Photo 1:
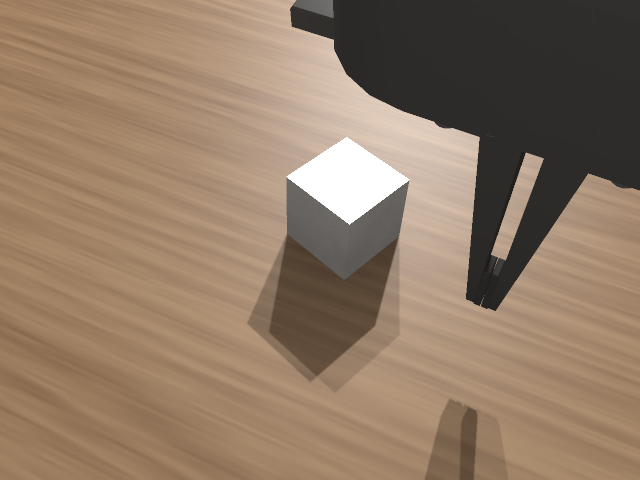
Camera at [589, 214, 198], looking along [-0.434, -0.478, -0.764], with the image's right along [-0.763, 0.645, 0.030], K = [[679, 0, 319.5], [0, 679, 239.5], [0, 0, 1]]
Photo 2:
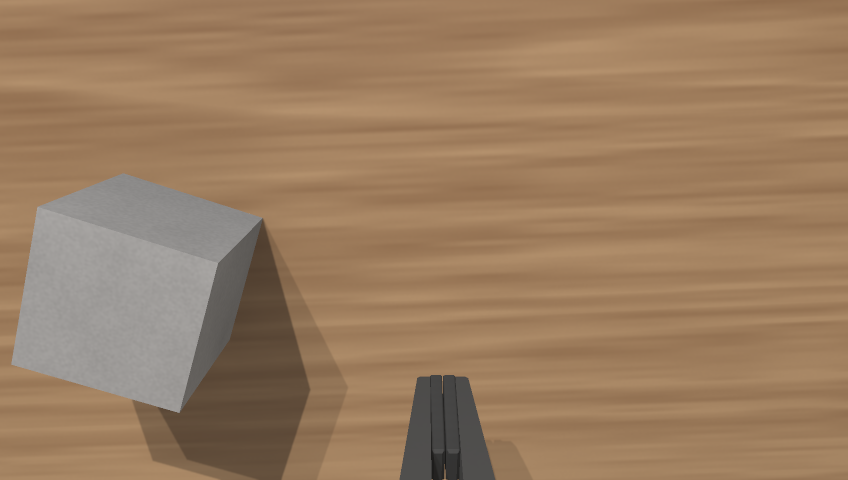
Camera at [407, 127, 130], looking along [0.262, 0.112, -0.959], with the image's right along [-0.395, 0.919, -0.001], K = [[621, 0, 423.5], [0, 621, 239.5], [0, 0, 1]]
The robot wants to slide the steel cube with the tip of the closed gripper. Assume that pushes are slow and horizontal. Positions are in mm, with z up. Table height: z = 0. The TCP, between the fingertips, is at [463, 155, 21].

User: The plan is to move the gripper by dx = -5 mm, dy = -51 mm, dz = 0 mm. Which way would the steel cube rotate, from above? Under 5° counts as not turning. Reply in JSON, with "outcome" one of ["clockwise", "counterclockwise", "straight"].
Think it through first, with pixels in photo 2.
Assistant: The push goes from [442, 387] to [200, 270].
In photo 2, it goes mostly left.
The center of mass is at [149, 284]. Projected to the push's height, it's at [136, 294].
The push's line passes above the center of mass.
Pushing left, above the center of mass, turns it counterclockwise.
Answer: {"outcome": "counterclockwise"}
